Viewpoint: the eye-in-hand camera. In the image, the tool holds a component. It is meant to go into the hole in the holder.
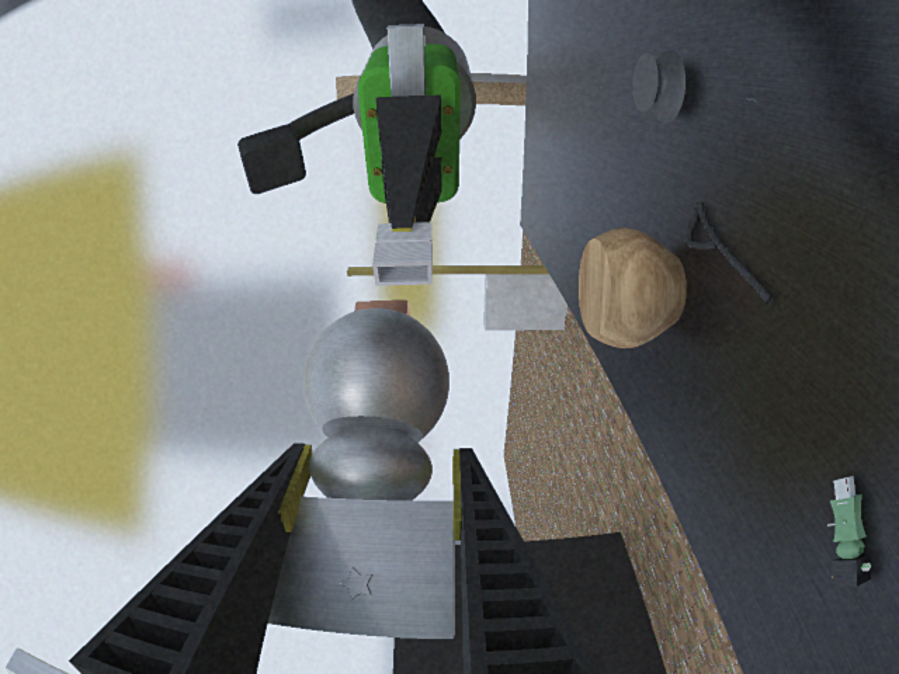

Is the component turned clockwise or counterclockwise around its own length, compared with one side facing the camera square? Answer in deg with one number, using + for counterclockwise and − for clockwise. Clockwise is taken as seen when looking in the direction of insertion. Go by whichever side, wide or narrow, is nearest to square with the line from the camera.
+13

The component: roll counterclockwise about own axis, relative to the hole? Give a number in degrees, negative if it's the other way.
+3

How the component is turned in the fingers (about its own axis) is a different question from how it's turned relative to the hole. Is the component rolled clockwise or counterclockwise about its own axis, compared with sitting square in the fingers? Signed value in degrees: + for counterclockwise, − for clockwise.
+3

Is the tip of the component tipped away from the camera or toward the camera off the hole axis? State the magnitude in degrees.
9° toward

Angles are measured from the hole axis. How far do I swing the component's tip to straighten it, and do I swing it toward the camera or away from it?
9°, away from the camera
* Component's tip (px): (383, 306)
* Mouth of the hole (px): (403, 274)
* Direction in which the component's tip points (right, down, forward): [0.00, -0.85, 0.52]

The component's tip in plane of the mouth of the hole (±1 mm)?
No
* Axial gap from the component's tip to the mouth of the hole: 15.0 mm
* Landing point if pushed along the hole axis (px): (386, 274)
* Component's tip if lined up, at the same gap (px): (401, 306)
